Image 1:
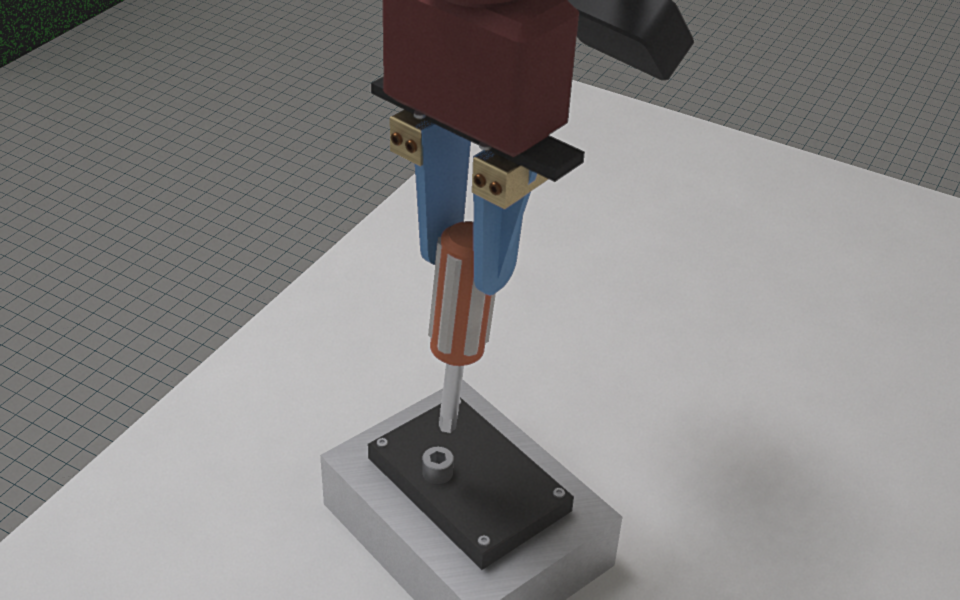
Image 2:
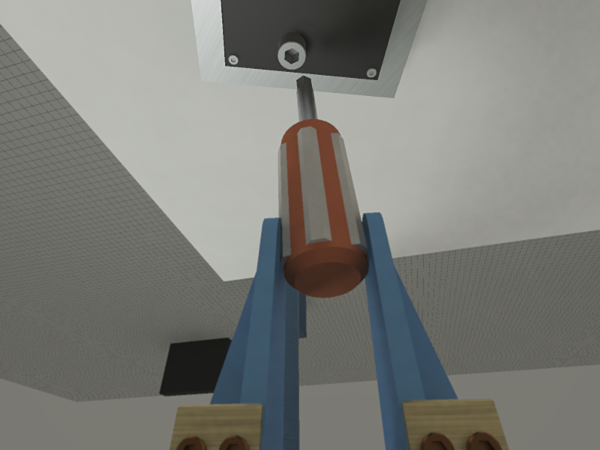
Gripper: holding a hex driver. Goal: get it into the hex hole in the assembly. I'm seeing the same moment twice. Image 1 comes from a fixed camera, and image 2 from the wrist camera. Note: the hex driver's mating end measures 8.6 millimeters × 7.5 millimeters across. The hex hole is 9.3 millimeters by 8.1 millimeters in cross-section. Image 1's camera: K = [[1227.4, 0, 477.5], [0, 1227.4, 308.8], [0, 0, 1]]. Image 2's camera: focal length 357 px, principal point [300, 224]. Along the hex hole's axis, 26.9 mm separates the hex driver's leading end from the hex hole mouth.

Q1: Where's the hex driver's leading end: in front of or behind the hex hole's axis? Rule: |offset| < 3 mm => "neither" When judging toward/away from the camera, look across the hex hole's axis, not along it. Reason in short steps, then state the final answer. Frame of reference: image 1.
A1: Image 1: tip at [447, 427], hex hole at [438, 457]
Image 2: tip at [303, 82], hex hole at [291, 56]
Let g be the gap along the axis, d the offset away from image 1's camera, and s the offset to the right in image 1
s ≈ 4.4 mm
In image 1 it looks 14.7 mm out along the axis: 0.68 g + 0.73 d = 14.7
In image 2 it looks 12.0 mm out along the axis: 0.44 g - 0.6 d - 0.66 s = 12.0
Solving: g = 27.0 mm, d = -5.0 mm
Answer: In front
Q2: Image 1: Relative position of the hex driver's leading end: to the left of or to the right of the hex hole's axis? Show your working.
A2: Tip at [447, 427], hex hole at [438, 457]
Gap along the axis ≈ 26.9 mm
Pushed straight in, it lands at [446, 464]
Its miss has a component of 8.6 px to the right
Scale that way ≈ 1.97 px/mm
Offset = 8.6 / 1.97 = 4.4 mm
Answer: Right
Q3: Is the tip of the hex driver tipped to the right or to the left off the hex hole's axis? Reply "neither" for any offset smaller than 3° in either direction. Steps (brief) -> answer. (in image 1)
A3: Tip at [447, 427]
50 mm back along its center line: [456, 352]
If it were straight, that would be at [449, 352]
The difference has a component of 7.6 px to the right
At about 2.15 px/mm, that's 7.6 / 2.15 = 3.5 mm
Its back end leans asin(3.5 / 50) = 4° that way, so its tip points to the left
Answer: Left
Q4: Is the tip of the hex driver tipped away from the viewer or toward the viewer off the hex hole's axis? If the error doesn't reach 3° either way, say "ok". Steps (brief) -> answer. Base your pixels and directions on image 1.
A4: Tip at [447, 427]
50 mm back along its center line: [456, 352]
If it were straight, that would be at [449, 352]
The difference has a component of 0.1 px toward the viewer
At about 1.44 px/mm, that's 0.1 / 1.44 = 0.1 mm
Its back end leans asin(0.1 / 50) = 0° that way
Answer: ok
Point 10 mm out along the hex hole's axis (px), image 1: [438, 443]
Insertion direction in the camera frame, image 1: [-0.03, 0.76, 0.64]
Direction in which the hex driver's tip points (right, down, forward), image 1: [-0.10, 0.76, 0.64]
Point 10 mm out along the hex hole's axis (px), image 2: [291, 65]
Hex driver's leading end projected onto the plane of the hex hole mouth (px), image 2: [303, 56]
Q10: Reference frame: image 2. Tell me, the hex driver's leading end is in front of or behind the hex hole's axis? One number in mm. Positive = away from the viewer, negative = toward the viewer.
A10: 0.3
